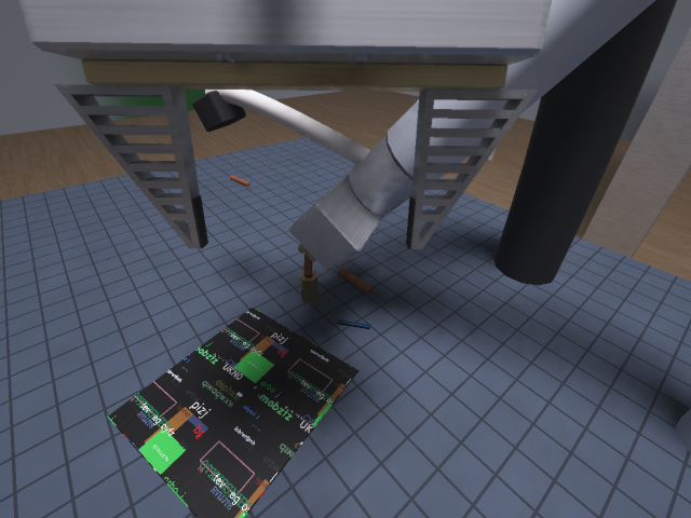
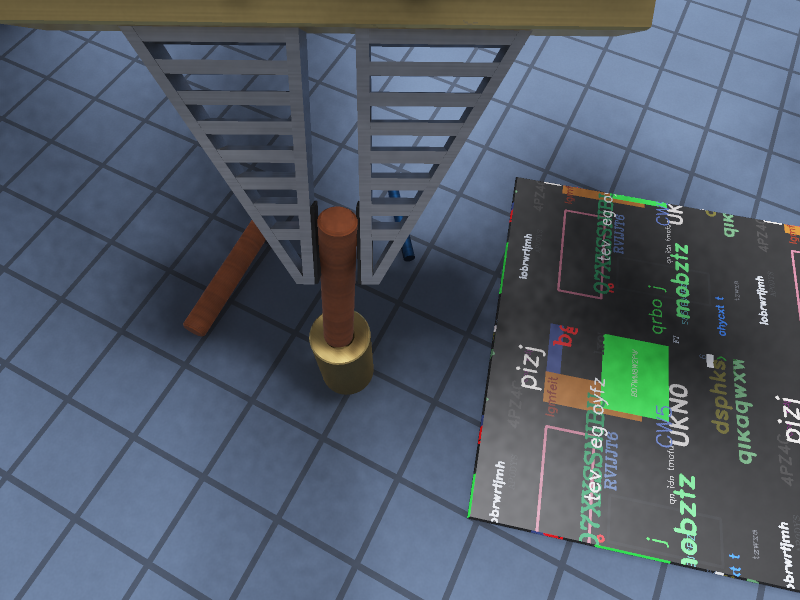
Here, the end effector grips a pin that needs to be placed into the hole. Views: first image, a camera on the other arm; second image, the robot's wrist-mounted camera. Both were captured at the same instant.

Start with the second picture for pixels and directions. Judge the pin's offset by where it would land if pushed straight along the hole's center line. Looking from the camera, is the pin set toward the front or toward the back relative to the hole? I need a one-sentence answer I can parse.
It is set toward the front.

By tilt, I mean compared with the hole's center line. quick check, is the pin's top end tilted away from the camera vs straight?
yes

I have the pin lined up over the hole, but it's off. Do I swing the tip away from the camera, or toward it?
Away from the camera.
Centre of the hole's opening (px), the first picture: (308, 274)
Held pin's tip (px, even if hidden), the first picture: (307, 273)
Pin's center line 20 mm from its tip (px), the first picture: (308, 259)
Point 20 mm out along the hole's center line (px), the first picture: (307, 259)
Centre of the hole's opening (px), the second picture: (339, 335)
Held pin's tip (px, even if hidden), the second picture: (338, 335)
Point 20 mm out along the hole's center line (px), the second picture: (333, 306)
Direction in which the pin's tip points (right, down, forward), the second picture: [-0.09, 0.54, 0.83]
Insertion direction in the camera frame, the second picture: [-0.02, 0.43, 0.90]
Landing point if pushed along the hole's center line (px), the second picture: (339, 338)
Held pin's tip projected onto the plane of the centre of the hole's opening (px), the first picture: (307, 274)
